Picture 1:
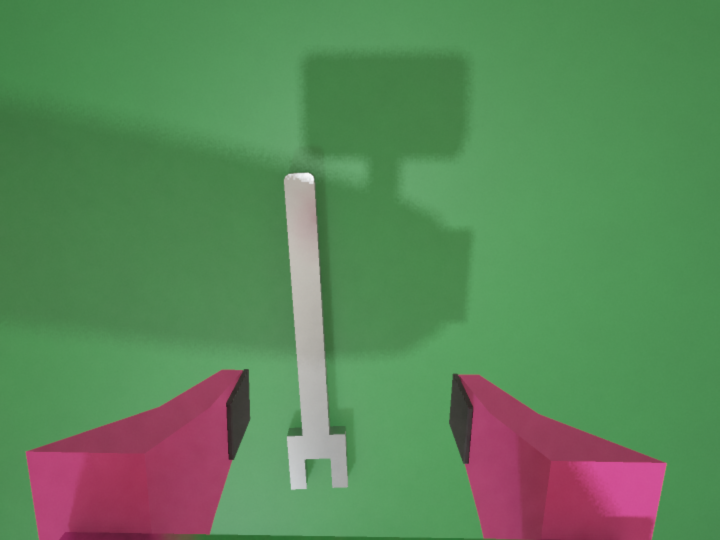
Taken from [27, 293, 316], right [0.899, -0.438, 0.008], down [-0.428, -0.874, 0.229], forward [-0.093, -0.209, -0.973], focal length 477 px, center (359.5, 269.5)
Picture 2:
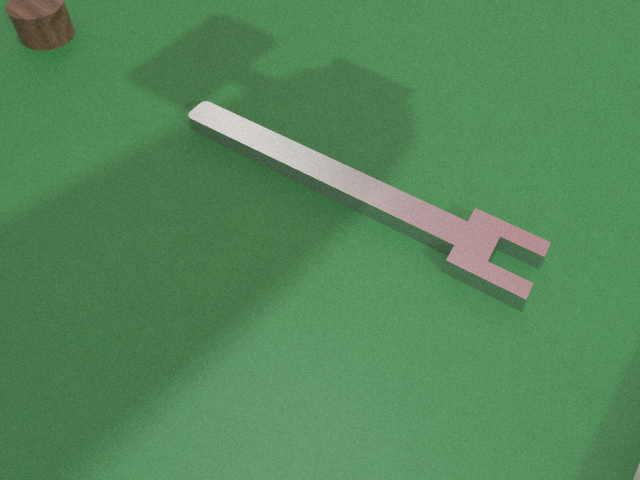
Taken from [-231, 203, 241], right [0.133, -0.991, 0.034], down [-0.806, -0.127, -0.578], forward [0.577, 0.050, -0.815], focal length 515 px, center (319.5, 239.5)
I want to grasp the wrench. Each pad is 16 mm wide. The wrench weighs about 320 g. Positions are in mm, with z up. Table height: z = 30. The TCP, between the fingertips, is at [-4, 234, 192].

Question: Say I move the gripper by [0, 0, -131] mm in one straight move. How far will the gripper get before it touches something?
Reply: All the way
